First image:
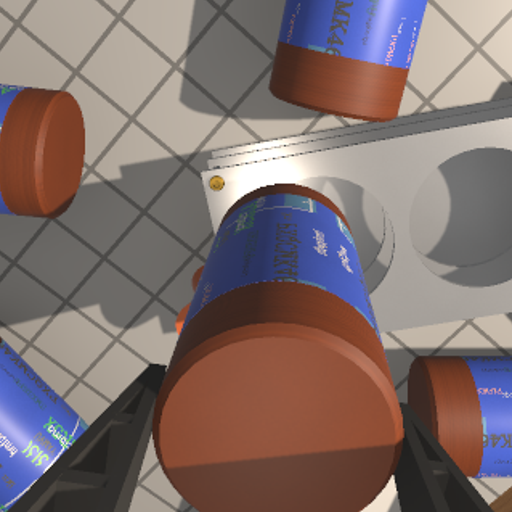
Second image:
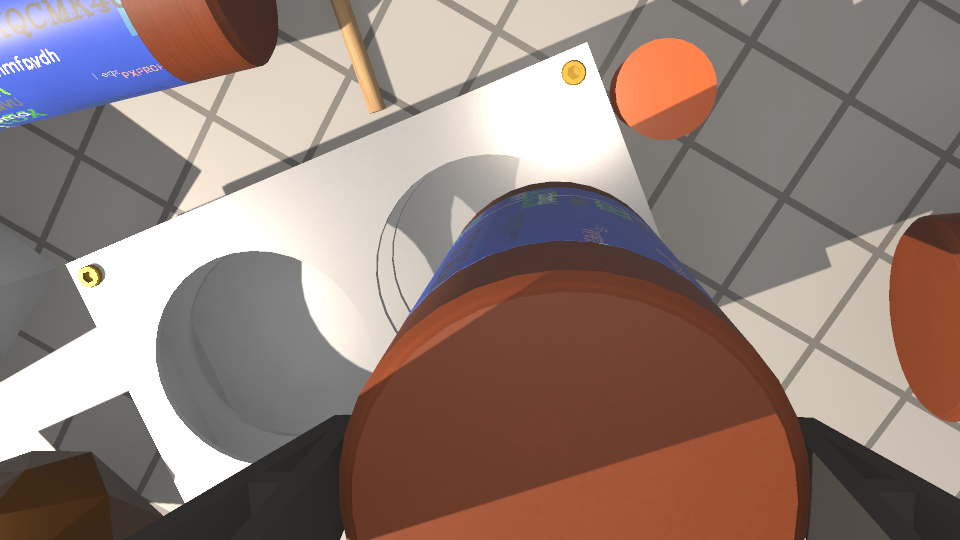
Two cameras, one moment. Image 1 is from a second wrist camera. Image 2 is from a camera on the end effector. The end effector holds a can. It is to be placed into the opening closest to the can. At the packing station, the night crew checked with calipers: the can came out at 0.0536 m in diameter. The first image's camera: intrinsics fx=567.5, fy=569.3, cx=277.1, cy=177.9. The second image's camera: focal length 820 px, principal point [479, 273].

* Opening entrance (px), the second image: [492, 273]
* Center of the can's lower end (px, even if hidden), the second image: [555, 292]
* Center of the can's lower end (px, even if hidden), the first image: [284, 247]
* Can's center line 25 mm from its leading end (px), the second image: [557, 319]
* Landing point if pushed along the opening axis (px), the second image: [556, 281]
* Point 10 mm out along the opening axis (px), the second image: [488, 281]
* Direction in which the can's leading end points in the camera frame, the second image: [0.08, -0.20, 0.98]
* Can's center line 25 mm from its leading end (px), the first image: [283, 275]

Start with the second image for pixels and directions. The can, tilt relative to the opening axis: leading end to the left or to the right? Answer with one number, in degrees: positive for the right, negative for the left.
-1
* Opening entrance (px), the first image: [321, 246]
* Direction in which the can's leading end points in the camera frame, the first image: [0.03, -0.26, 0.96]

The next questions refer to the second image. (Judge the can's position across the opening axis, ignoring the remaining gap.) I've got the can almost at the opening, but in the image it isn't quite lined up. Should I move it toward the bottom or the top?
top

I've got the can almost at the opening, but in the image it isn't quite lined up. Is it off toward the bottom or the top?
bottom

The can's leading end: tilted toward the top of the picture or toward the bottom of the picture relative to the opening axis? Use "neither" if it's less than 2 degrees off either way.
neither
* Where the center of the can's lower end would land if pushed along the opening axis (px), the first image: [284, 235]
